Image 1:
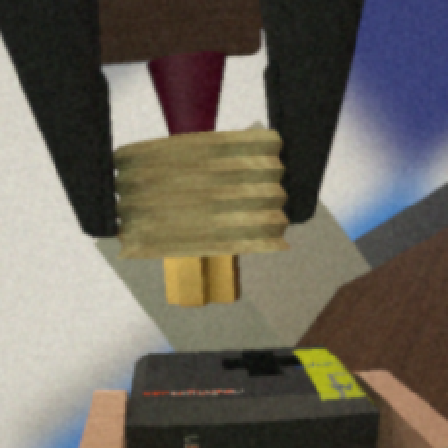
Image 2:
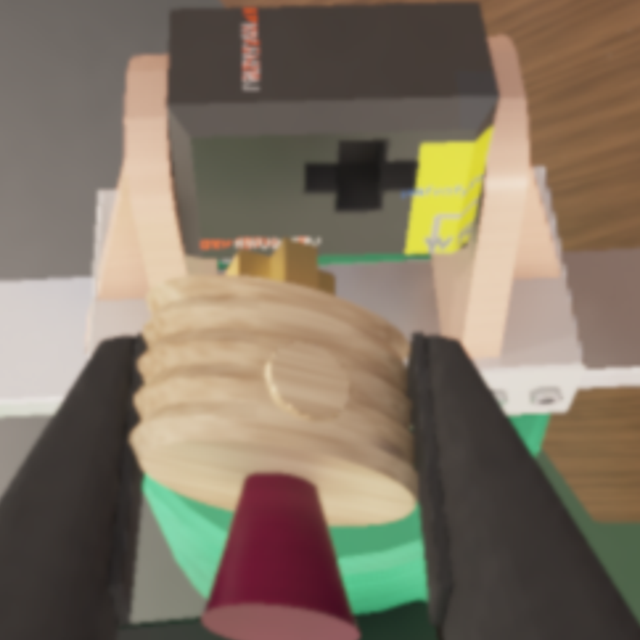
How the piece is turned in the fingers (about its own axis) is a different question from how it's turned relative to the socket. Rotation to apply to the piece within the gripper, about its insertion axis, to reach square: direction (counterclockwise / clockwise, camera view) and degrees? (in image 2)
counterclockwise, 22°

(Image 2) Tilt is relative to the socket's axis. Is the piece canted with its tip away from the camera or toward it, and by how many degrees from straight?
Tip away from the camera, 6°

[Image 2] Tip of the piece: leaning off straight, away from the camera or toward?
Away

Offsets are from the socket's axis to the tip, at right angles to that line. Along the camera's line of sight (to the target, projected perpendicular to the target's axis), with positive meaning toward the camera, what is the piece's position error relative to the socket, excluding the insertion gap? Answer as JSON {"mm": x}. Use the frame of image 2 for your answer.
{"mm": -1}

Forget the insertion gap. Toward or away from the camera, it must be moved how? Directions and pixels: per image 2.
Toward the camera

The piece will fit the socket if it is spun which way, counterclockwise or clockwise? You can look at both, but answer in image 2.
counterclockwise

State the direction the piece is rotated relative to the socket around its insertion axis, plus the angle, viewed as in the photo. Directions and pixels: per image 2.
clockwise, 22°

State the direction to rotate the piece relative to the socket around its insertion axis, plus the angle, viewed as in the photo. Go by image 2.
counterclockwise, 22°

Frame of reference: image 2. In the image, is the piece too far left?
Yes

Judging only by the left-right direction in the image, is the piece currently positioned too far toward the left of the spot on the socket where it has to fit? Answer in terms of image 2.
Yes

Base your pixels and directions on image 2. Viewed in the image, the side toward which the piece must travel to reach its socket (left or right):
Right
